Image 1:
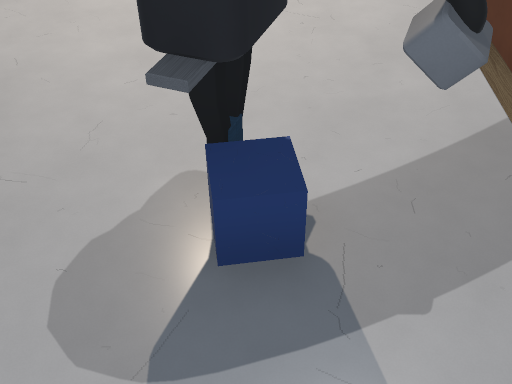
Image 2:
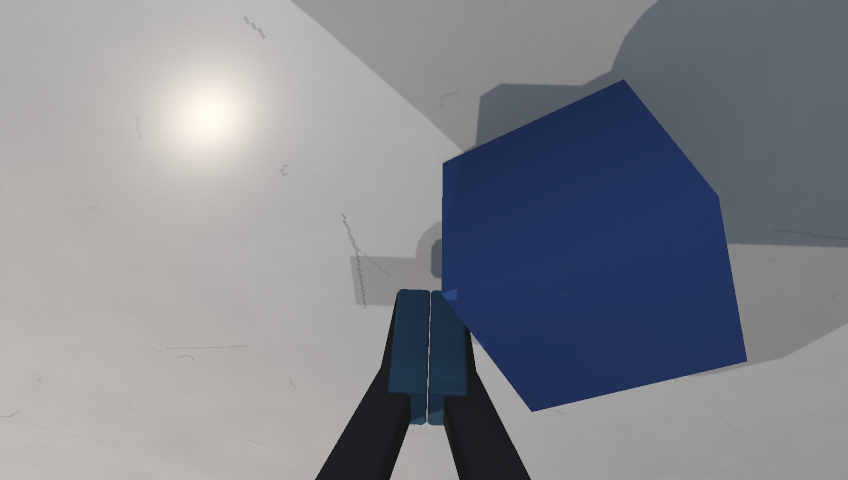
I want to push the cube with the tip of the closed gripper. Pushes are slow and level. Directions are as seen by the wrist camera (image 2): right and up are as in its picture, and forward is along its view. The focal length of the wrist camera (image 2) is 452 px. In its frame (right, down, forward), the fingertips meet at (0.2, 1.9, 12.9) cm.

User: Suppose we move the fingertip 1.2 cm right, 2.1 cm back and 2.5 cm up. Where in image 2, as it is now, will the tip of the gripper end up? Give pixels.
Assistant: (482, 218)

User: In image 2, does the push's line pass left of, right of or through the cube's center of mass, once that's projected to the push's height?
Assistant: Left of it

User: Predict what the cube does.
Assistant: It slides, and turns clockwise by about 25° (seen from above).
